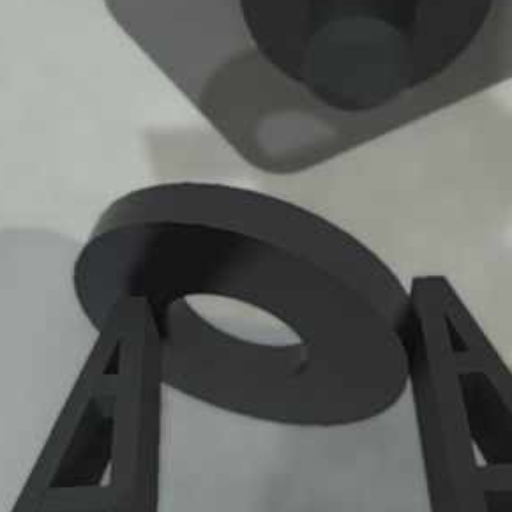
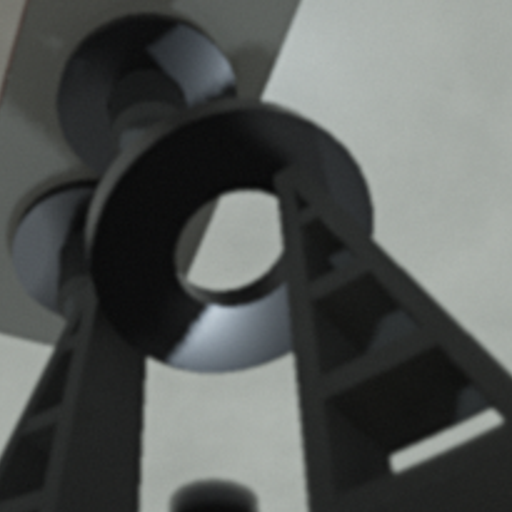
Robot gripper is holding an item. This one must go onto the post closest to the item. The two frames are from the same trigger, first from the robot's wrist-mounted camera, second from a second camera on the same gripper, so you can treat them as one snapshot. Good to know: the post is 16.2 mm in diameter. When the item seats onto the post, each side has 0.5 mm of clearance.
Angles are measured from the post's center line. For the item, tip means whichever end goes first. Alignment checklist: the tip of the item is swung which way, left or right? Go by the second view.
left
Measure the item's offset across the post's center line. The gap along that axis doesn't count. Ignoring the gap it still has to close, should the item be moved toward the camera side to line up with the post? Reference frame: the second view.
No
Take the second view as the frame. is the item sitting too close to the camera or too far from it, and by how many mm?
too close to the camera, 3.8 mm
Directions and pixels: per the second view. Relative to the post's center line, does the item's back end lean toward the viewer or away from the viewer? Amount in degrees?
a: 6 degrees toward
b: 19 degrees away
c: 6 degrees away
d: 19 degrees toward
a
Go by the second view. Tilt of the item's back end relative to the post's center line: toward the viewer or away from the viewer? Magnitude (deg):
toward, 6 degrees
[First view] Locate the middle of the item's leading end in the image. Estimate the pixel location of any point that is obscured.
(249, 303)
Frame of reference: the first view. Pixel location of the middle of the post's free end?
(356, 76)
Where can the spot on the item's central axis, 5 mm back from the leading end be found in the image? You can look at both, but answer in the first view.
(235, 338)
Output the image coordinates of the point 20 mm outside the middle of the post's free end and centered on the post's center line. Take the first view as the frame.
(347, 178)
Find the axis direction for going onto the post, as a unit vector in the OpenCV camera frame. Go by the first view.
[0.14, -0.86, 0.49]
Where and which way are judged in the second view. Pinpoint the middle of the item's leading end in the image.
(228, 235)
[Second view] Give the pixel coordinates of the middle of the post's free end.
(151, 144)
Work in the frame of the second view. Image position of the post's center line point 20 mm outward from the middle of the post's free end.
(157, 195)
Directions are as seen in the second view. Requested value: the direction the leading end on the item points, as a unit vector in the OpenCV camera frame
[-0.25, -0.23, 0.94]
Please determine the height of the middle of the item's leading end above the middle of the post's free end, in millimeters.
41.4 mm
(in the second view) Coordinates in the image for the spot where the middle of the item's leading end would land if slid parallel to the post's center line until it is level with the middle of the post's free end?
(196, 117)
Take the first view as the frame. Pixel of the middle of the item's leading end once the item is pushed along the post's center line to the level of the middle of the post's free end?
(286, 69)
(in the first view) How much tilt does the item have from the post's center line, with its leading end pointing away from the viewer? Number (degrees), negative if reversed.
-2
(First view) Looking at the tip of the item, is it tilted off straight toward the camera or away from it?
Toward
